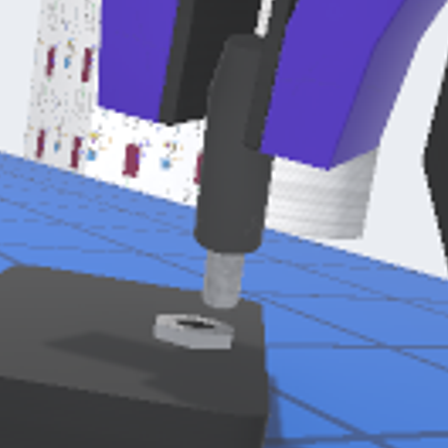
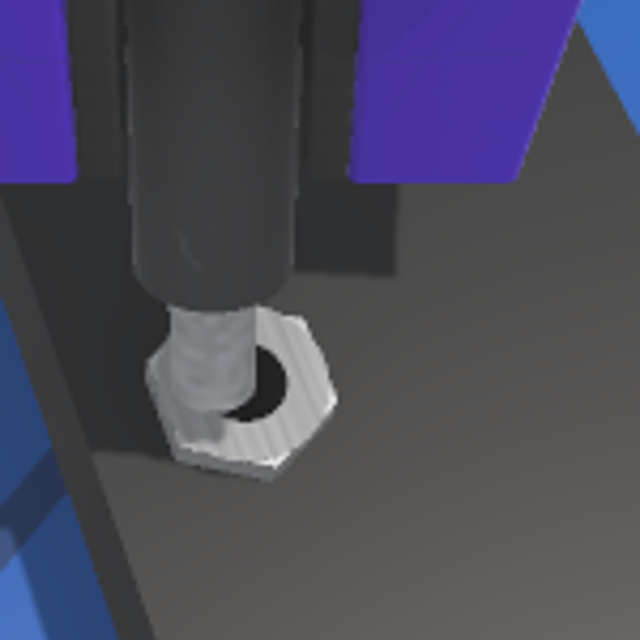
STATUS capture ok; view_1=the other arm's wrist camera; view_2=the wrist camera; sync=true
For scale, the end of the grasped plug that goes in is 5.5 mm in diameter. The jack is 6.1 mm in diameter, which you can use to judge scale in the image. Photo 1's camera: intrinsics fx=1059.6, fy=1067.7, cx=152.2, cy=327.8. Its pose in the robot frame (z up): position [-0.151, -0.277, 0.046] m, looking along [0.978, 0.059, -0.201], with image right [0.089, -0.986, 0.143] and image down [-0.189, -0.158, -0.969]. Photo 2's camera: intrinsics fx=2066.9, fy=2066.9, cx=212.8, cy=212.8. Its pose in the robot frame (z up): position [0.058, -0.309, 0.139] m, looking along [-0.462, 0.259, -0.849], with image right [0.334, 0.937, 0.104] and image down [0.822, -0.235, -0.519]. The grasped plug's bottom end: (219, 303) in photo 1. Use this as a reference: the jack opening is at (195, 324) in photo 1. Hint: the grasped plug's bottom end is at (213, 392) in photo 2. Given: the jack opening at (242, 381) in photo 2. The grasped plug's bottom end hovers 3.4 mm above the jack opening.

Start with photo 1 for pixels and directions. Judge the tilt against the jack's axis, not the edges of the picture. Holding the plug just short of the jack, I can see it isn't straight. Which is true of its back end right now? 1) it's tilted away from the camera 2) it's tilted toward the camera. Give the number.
2
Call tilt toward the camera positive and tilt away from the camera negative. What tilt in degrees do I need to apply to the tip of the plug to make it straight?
+22°
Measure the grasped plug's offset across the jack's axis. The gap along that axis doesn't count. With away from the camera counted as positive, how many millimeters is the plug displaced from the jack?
1.7 mm
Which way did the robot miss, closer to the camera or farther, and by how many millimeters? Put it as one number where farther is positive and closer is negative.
+1.7 mm
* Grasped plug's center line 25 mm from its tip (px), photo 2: (213, 72)
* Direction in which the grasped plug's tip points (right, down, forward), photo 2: [0.00, 0.79, 0.61]
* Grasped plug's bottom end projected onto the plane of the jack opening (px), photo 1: (216, 325)
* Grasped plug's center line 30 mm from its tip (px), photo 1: (243, 112)
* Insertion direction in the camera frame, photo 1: [-0.14, 0.97, 0.20]
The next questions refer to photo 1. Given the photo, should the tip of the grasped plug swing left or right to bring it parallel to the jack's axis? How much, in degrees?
Left, 2°
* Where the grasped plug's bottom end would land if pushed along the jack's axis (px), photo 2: (207, 415)
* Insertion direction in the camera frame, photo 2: [-0.10, 0.52, 0.85]
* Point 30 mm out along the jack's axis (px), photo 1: (226, 119)
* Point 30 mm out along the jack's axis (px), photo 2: (306, 135)
